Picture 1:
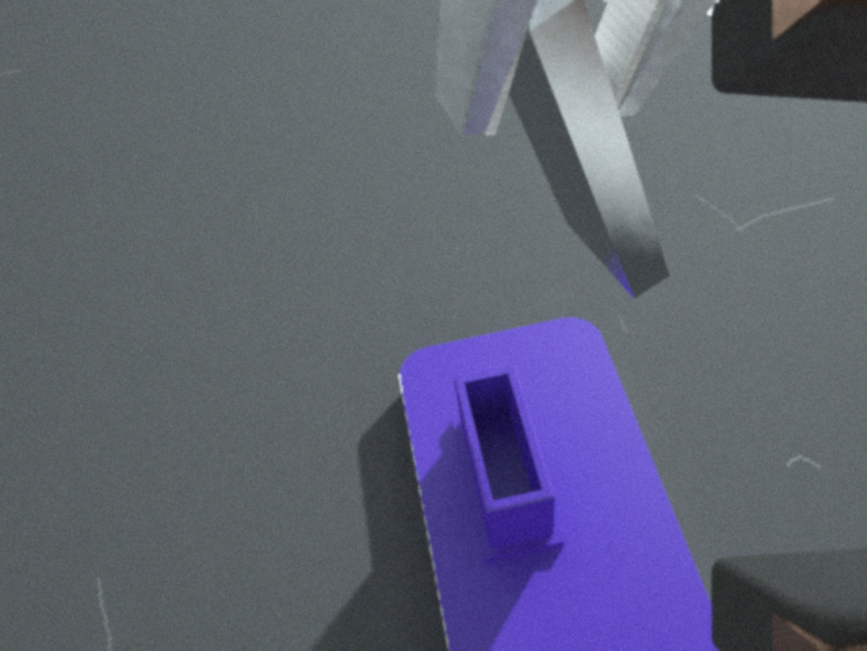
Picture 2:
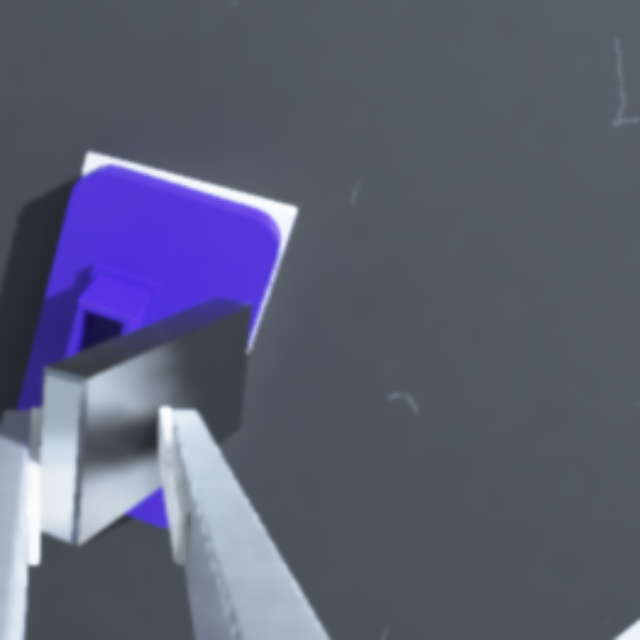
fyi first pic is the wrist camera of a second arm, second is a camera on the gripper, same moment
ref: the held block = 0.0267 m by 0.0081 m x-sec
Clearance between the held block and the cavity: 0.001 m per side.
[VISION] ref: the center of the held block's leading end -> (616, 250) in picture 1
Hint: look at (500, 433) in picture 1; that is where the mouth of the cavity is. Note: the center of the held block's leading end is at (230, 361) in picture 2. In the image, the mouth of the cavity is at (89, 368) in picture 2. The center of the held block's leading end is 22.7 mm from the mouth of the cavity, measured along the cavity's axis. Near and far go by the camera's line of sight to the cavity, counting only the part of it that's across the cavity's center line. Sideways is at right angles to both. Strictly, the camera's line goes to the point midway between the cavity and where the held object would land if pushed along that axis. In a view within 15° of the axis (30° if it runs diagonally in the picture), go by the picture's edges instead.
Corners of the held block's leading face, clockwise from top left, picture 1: (573, 226), (598, 209), (664, 278), (636, 296)
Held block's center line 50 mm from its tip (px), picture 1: (541, 57)
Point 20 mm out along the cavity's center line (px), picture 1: (496, 382)
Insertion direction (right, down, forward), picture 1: [0.11, 0.60, 0.79]
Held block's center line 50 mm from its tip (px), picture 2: (107, 430)
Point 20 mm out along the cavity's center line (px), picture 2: (67, 402)
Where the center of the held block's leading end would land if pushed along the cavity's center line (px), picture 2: (241, 324)
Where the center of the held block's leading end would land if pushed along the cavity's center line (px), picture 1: (607, 317)
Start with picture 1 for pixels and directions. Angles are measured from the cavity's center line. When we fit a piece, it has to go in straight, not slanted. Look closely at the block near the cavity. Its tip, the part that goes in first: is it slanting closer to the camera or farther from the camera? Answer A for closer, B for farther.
B
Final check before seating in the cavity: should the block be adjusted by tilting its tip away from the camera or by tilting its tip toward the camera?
It should be adjusted by tilting its tip 4° toward the camera.
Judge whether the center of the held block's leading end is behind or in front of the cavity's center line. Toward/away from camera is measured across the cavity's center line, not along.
Behind
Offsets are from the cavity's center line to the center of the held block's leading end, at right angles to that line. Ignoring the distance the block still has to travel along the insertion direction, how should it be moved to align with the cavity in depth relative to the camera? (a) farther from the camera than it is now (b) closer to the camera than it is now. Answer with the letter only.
b
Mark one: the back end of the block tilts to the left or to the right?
left
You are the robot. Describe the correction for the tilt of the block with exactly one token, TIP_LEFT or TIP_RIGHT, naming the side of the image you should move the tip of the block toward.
TIP_LEFT
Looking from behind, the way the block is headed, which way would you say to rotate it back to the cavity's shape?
Clockwise.
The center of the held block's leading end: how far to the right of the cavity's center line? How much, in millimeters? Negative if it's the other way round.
22
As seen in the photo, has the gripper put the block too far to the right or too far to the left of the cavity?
It has put it too far to the right.
